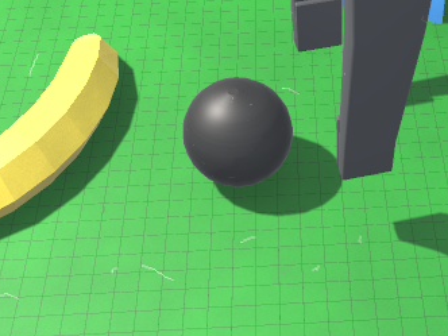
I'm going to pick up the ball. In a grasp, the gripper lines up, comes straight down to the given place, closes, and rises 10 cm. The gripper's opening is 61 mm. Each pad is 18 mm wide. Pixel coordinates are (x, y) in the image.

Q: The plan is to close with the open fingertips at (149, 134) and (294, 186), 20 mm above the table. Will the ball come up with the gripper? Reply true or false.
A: true
